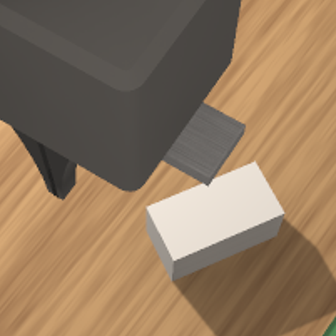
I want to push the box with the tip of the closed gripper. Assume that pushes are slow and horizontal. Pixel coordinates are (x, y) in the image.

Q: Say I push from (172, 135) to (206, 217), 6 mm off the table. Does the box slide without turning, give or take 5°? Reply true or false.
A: true
